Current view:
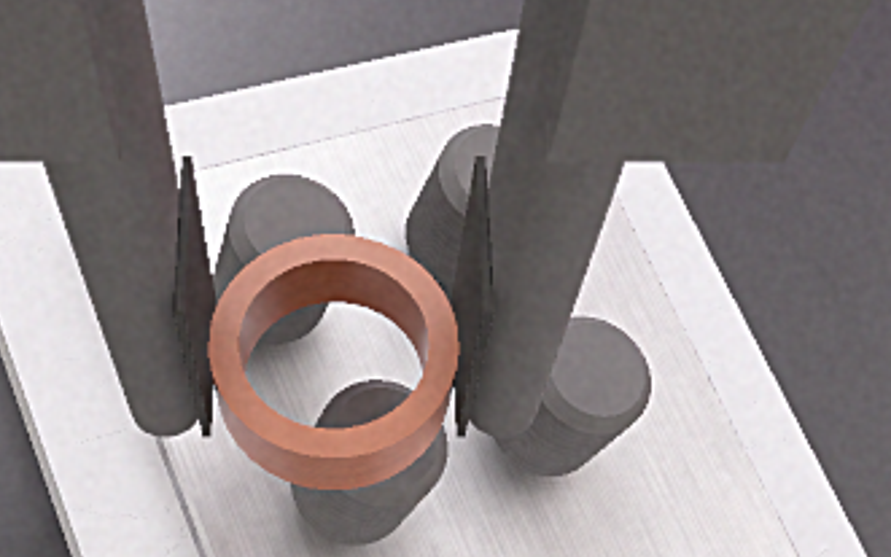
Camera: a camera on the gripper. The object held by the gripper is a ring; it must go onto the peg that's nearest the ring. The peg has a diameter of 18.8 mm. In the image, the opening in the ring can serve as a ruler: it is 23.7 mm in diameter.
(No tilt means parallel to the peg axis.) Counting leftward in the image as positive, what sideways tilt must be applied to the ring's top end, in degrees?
-12°

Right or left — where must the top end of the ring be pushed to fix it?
It must be pushed to the right.

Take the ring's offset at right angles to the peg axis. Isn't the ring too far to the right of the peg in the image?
No

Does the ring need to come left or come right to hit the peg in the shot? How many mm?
Right, 9 mm

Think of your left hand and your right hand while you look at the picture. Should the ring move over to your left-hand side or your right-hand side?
It should move over to the right-hand side.

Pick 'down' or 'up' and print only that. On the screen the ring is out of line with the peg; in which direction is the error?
up

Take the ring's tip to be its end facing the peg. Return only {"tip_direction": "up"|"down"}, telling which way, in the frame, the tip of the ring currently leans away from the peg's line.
{"tip_direction": "down"}
